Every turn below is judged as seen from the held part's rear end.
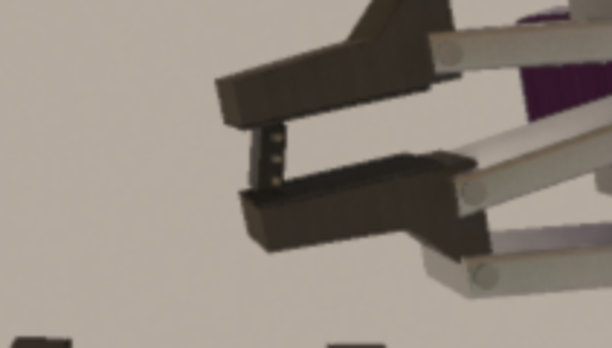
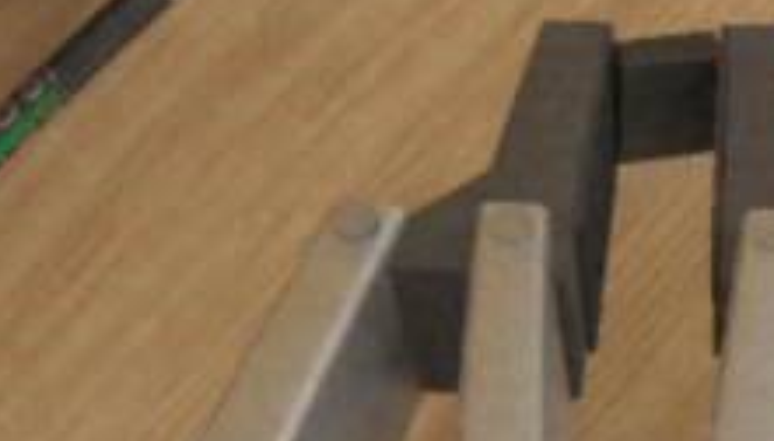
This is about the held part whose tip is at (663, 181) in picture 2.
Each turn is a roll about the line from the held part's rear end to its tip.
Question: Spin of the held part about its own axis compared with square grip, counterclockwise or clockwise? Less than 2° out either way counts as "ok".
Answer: counterclockwise
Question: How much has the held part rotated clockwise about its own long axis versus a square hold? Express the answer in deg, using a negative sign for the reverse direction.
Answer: -16
